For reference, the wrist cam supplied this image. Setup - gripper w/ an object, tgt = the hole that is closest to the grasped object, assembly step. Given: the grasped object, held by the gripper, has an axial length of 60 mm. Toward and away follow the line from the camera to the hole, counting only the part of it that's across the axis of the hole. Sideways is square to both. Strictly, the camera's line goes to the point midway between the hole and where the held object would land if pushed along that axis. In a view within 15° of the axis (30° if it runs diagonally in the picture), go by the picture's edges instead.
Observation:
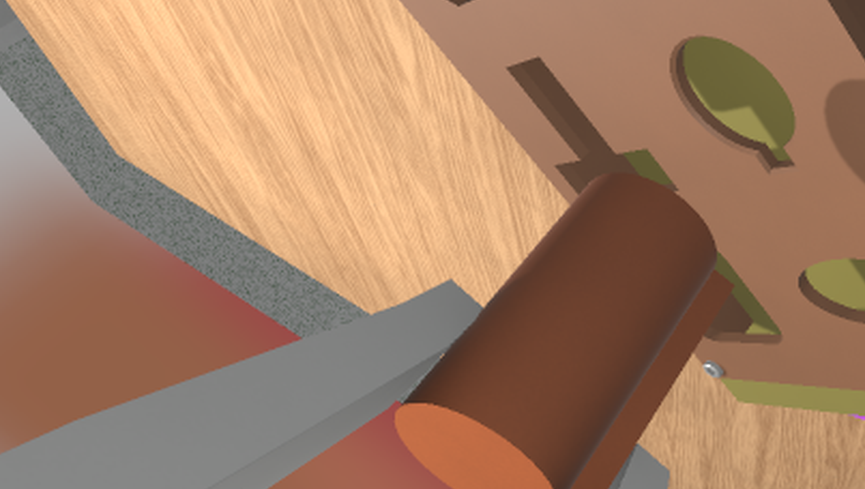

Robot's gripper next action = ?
Tilt the object's tail end 4 degrees left and 9 degrees away from the camera, pivoting on its tip. Roll it 20 degrees clockwise, as seen from its tail end. Shift the object 6 mm left and 6 mm towards the camera. Then slide it straight in.
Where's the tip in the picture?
x=649, y=231
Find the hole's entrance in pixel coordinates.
x=732, y=98
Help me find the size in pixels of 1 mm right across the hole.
4.5
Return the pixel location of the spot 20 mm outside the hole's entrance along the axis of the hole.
x=679, y=155
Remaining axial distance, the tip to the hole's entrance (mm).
35 mm
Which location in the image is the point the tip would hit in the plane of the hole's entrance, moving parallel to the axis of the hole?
x=741, y=127
